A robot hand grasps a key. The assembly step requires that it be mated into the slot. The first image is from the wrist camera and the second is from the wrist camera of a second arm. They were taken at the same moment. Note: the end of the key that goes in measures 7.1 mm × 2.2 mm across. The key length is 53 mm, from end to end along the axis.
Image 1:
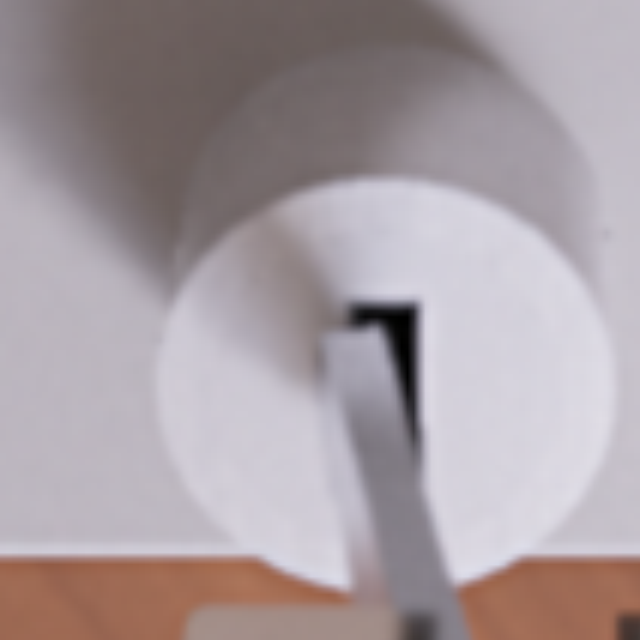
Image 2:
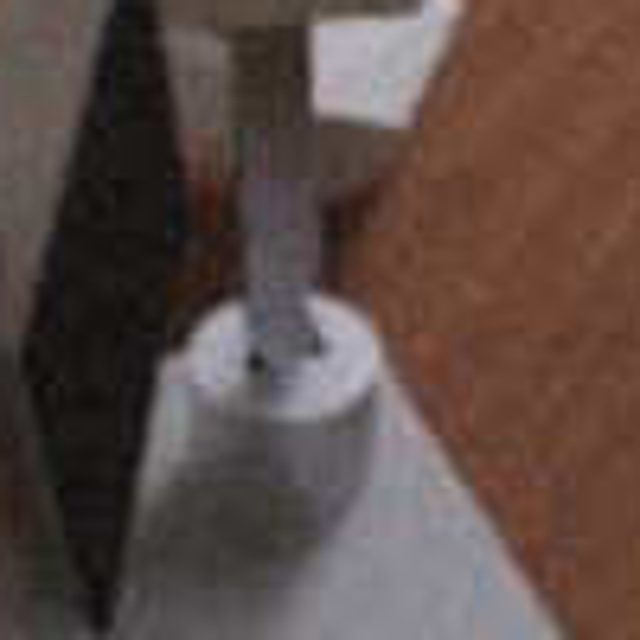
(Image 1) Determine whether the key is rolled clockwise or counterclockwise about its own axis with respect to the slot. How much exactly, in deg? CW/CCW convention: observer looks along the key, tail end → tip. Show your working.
Across its tip, its midline runs from (314,386) to (372,381)
Matched to the slot, that would run from (314,385) to (372,381)
So it's rolled about 1° counterclockwise
=> Counterclockwise, 1°

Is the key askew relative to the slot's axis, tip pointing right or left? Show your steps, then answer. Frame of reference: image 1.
Tip at (343,383)
10 mm back along its center line: (377,509)
If it were straight, that would be at (333,510)
The difference has a component of 43.7 px right
At about 28.51 px/mm, that's 43.7 / 28.51 = 1.5 mm
Its tail end leans asin(1.5 / 10) = 9° that way, so its tip points left
=> Left
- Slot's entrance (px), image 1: (385,392)
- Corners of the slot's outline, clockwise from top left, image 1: (345,297), (422,297), (424,484), (350,484)
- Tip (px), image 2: (286,363)
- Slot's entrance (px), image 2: (285,354)
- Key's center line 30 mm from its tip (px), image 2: (272,58)
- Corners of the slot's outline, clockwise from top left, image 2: (238,355), (319,334), (331,353), (249,375)
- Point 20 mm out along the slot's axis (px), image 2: (289,173)
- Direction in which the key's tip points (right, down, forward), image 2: [-0.02, 0.92, 0.40]
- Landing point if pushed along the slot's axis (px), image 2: (286,366)
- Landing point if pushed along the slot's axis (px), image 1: (343,380)
